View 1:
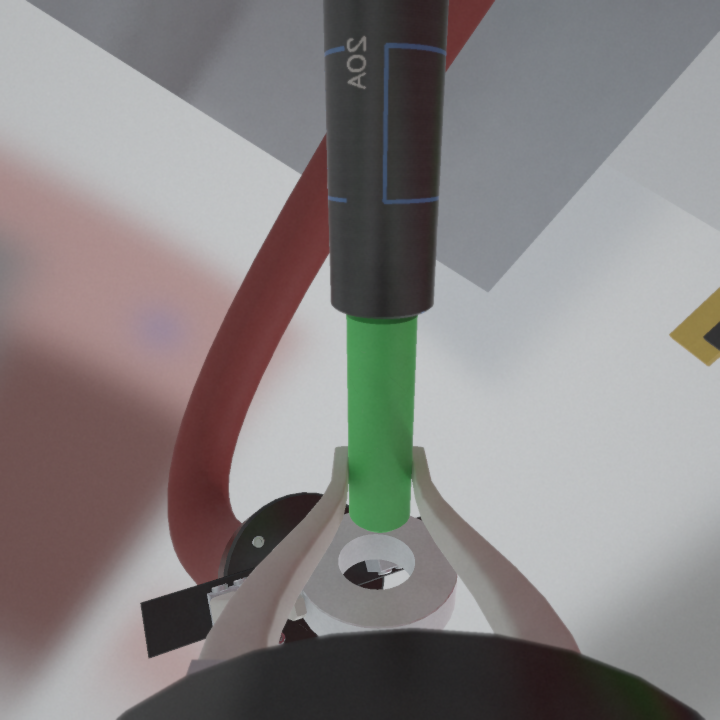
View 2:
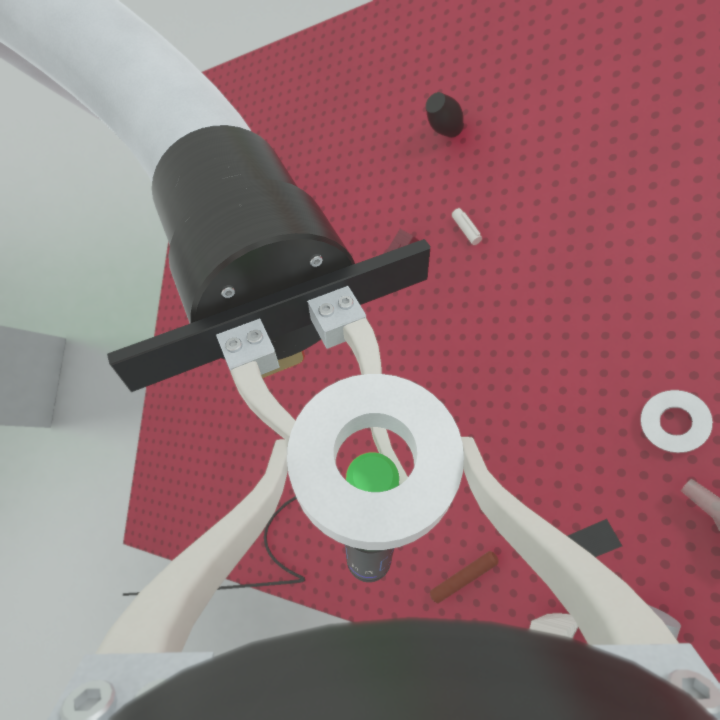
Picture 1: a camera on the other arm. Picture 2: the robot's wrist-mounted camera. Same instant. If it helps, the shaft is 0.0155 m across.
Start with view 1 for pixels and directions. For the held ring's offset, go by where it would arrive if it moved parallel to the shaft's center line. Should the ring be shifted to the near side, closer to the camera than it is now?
Yes
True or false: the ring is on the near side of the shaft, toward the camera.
False
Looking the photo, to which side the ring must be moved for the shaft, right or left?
Right
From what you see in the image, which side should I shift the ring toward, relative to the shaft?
The right
